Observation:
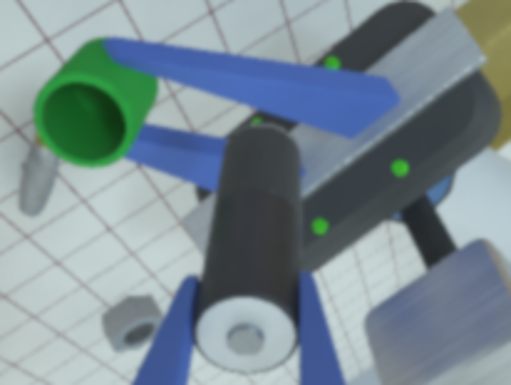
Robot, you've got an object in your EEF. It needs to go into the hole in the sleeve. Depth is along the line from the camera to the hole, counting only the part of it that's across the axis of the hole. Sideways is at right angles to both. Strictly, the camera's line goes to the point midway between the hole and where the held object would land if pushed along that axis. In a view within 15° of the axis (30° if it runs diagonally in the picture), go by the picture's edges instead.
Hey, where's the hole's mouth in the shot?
[84, 122]
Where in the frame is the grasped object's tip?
[262, 156]
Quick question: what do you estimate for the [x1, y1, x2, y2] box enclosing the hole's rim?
[41, 82, 126, 161]
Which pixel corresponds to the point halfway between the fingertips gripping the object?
[250, 285]
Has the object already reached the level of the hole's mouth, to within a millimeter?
Yes
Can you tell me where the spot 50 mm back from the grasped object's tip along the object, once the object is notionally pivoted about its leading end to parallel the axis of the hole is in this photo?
[235, 314]
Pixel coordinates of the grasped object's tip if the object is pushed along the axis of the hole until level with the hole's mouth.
[262, 155]
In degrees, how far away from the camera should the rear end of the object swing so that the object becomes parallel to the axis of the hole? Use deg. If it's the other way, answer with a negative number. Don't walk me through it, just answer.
-3
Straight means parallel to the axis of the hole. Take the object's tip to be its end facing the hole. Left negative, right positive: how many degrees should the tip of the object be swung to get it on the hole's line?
3°
